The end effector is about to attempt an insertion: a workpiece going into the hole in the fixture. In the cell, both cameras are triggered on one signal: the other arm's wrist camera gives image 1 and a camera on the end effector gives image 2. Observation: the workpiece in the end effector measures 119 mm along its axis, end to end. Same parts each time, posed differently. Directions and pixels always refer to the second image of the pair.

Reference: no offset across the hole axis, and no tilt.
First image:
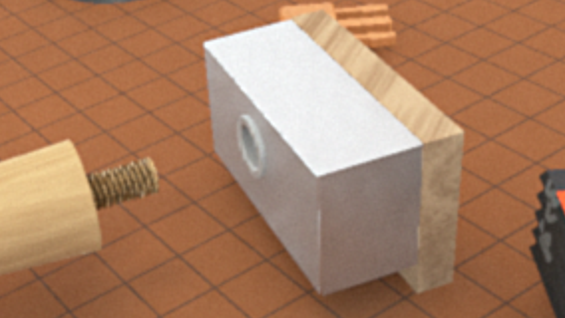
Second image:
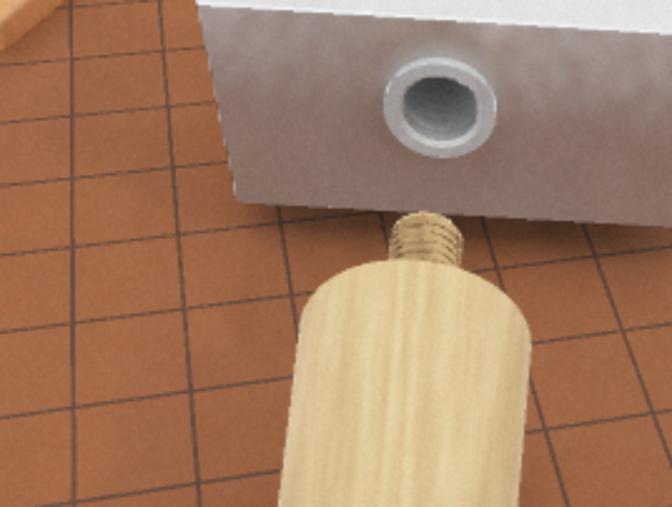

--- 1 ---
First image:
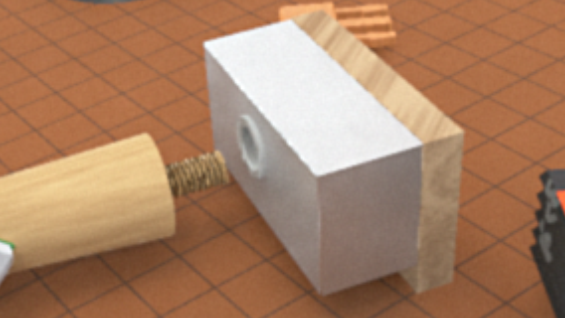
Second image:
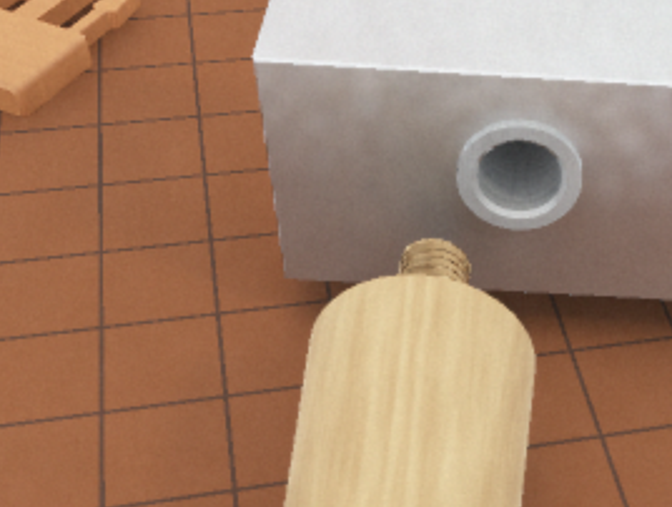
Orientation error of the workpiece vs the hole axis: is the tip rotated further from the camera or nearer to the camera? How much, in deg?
1° further
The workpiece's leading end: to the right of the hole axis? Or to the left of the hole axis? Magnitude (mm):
10.6 mm left
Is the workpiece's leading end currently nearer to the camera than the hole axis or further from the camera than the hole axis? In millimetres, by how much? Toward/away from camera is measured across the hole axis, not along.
12.3 mm further
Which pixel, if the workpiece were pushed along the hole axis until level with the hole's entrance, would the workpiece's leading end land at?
[437, 245]

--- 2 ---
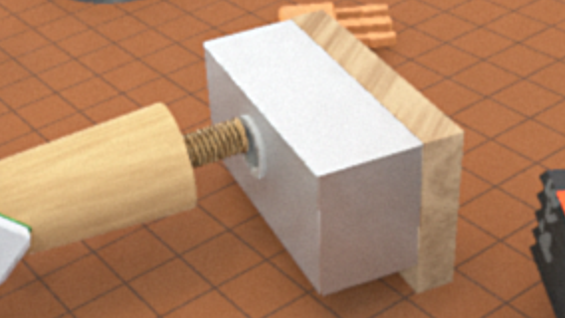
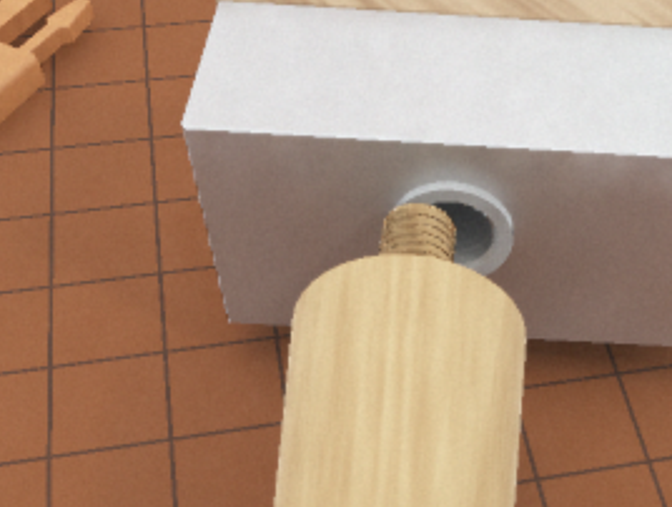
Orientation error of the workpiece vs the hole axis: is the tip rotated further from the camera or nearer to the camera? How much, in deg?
2° nearer
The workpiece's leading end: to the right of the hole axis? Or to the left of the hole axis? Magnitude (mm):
4.4 mm left
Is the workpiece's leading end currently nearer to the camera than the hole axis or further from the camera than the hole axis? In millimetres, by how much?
1.3 mm nearer
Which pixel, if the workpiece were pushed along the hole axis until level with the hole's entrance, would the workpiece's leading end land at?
[419, 226]
